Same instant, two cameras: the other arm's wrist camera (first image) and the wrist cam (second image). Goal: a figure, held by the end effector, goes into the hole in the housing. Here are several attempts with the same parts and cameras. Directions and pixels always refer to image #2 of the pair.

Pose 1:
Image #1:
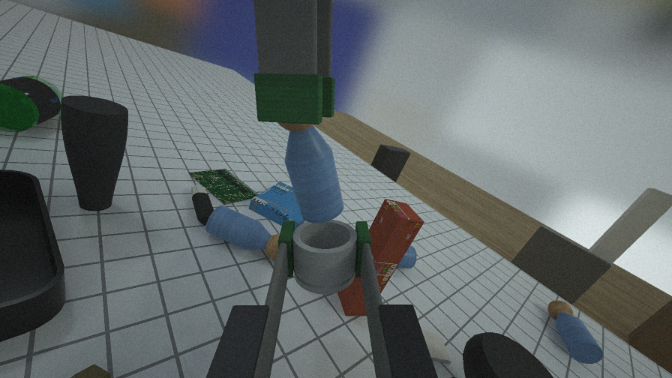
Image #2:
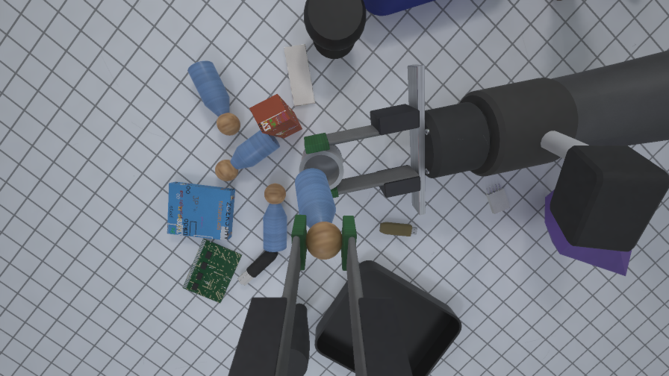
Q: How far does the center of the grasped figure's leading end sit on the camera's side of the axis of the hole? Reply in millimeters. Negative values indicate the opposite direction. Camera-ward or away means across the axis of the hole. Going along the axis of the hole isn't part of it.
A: -3.9
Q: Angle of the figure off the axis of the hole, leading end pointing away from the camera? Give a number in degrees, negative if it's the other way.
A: -10
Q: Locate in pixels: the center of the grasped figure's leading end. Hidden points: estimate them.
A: (310, 181)
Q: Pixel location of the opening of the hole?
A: (321, 171)
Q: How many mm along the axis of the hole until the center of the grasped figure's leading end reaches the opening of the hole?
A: 11.2 mm

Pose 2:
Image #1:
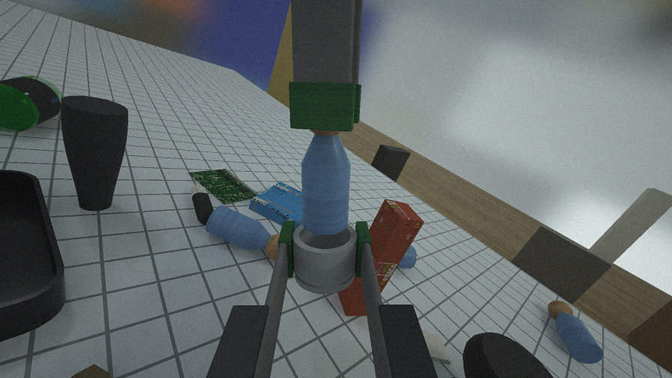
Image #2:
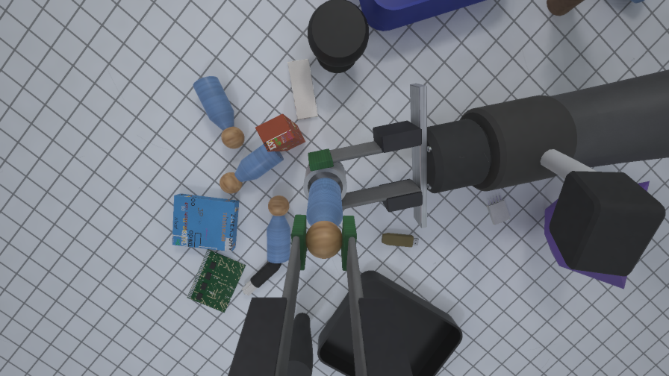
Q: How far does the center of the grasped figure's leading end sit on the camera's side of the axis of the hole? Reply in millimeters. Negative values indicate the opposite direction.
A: 0.0
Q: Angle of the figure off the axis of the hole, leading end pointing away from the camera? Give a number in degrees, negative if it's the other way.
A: 0
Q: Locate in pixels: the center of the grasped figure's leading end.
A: (325, 191)
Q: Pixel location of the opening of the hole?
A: (325, 187)
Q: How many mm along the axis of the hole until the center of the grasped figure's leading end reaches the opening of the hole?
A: 6.7 mm

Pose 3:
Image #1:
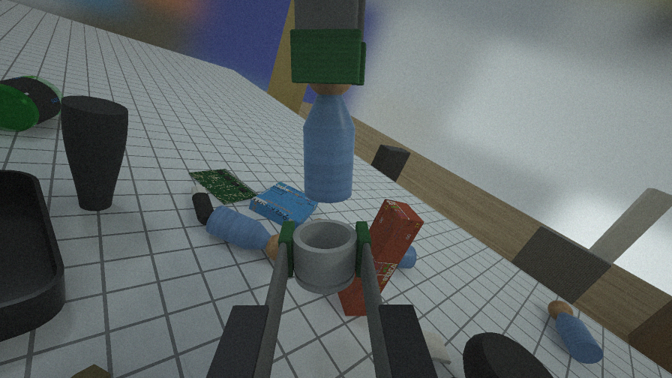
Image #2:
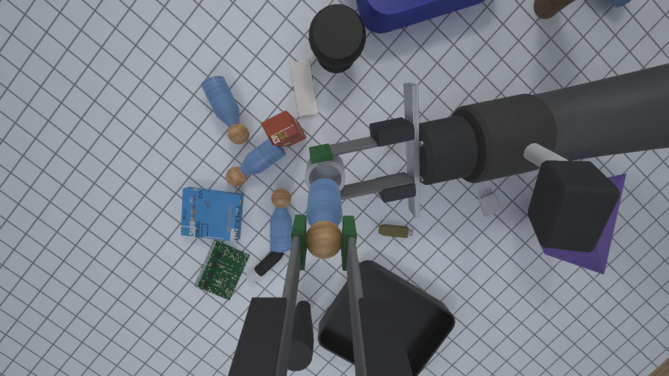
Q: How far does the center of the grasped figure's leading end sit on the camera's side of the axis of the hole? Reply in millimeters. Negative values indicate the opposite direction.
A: 1.3
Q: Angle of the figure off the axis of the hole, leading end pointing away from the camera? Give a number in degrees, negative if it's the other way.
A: 0
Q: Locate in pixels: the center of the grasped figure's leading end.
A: (324, 191)
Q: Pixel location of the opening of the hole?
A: (325, 179)
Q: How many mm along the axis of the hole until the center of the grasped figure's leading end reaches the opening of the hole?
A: 25.0 mm
